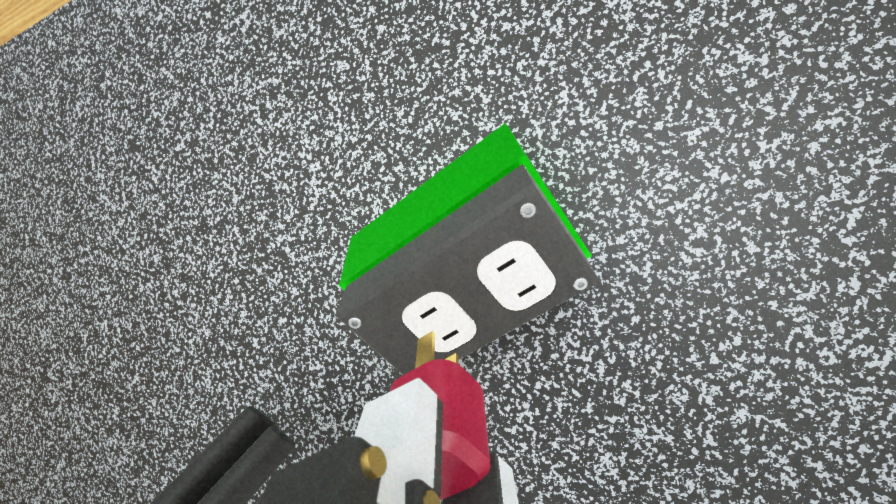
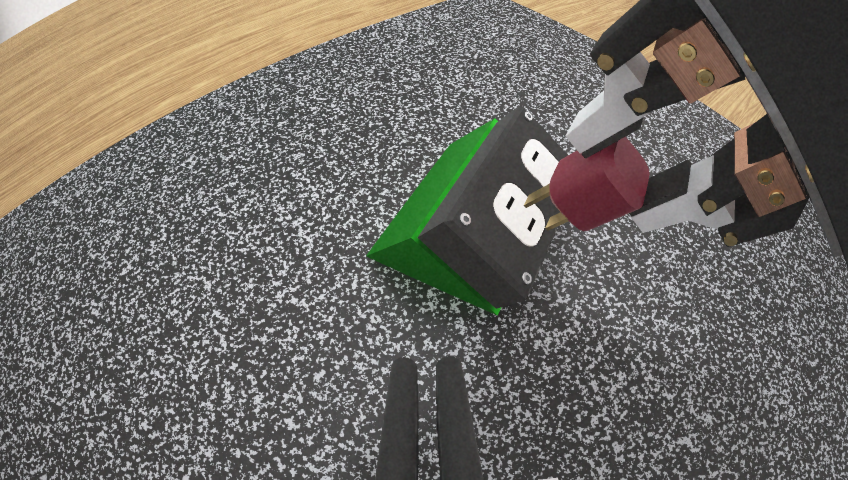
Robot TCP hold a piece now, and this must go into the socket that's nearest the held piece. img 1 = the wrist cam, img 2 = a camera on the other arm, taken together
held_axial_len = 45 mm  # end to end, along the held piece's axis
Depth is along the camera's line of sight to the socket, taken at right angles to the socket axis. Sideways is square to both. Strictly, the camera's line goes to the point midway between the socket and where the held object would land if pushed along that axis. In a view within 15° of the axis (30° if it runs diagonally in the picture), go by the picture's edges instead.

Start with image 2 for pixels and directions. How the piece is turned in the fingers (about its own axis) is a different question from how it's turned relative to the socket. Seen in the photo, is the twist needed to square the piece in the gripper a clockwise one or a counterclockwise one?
It's a clockwise twist.

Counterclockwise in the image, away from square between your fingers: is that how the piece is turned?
Yes

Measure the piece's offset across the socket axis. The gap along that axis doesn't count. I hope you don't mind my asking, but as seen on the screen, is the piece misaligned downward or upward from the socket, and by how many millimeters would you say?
Downward, 3 mm

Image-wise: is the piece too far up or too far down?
Too far down
